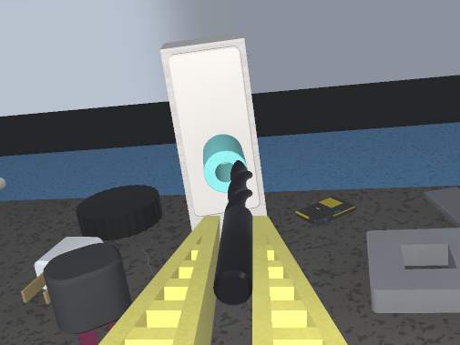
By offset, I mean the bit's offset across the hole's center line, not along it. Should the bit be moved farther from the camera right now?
Yes
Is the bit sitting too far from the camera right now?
No
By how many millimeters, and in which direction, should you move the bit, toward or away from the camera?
3 mm away from the camera
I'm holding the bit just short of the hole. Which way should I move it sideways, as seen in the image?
Left.
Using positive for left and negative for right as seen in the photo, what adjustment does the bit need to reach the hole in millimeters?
+7 mm
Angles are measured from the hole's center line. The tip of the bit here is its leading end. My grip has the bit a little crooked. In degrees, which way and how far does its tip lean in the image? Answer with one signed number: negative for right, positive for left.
-5°
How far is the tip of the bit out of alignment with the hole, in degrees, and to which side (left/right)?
5 degrees, right
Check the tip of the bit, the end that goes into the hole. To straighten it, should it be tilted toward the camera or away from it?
Toward the camera
